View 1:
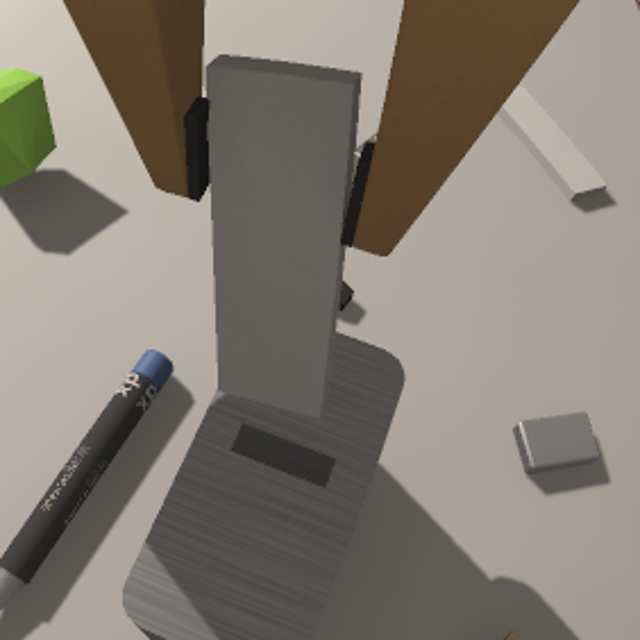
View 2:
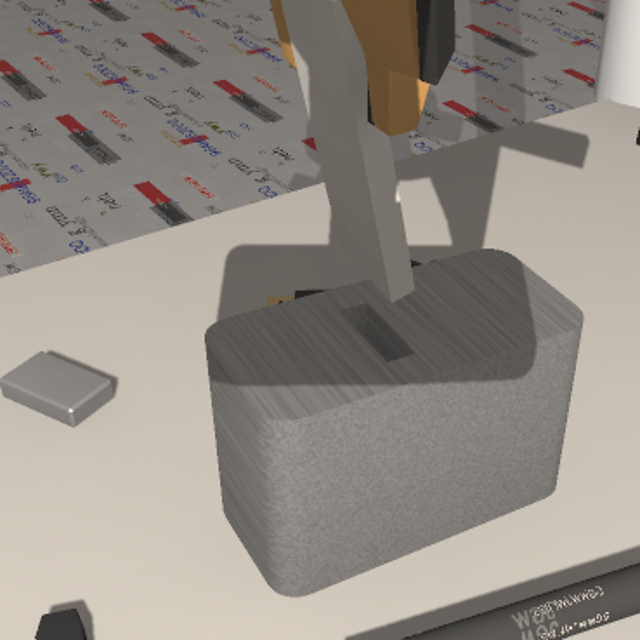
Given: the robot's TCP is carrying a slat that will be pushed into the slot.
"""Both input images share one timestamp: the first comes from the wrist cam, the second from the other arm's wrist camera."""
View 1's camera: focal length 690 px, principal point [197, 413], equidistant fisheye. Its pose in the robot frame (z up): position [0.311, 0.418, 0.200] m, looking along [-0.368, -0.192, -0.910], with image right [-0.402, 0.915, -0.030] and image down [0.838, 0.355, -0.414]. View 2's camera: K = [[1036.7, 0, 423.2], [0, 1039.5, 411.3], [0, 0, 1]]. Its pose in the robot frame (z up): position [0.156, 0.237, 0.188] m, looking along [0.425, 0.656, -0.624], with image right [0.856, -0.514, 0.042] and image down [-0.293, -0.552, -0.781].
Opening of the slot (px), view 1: [283, 455]
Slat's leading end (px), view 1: [272, 395]
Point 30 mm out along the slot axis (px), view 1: [296, 397]
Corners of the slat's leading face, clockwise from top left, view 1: [228, 372], [327, 398], [319, 419], [218, 391]
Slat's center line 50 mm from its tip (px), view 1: [281, 176]
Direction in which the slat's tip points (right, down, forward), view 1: [0.05, 0.66, 0.75]
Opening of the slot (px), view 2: [376, 331]
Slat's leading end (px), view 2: [376, 268]
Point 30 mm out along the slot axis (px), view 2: [378, 213]
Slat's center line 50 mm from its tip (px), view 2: [334, 64]
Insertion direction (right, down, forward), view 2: [-0.04, 0.78, 0.62]
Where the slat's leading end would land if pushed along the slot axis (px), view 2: [375, 347]
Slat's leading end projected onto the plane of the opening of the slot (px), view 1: [266, 434]
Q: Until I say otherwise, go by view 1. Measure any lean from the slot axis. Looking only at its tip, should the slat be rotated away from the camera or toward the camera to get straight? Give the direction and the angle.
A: Away from the camera, 16°
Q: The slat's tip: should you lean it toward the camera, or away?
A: away
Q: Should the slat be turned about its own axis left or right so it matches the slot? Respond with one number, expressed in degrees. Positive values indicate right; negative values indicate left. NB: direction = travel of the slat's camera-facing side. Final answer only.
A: -2
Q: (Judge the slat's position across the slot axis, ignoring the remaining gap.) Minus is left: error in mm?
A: -5 mm
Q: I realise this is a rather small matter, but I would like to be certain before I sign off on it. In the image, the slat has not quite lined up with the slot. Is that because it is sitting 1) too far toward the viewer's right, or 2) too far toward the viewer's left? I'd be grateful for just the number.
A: 2
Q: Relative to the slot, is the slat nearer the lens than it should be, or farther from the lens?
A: Farther
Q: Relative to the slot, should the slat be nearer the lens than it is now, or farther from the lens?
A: Nearer
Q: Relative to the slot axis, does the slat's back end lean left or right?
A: Left
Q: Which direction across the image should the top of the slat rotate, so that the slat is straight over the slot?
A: Right
